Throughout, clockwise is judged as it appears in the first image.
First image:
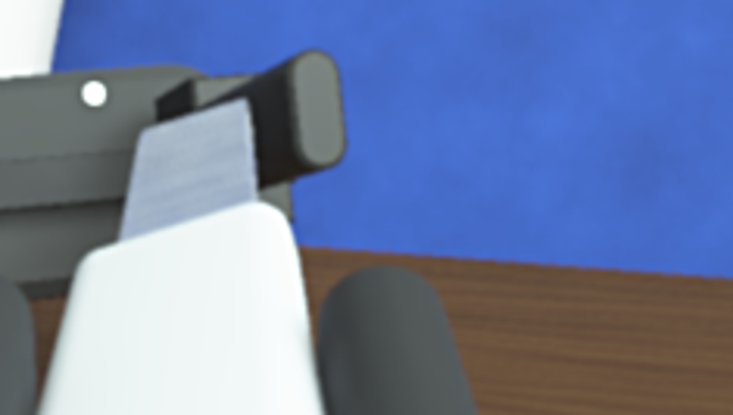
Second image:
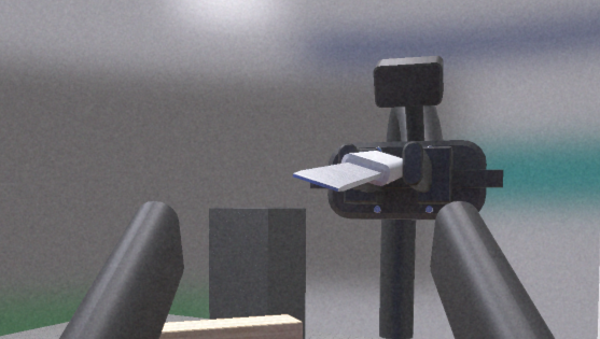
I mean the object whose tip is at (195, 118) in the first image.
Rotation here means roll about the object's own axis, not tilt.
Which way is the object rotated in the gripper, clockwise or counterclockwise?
Counterclockwise

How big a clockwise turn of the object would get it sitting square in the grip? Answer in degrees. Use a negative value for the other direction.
+18
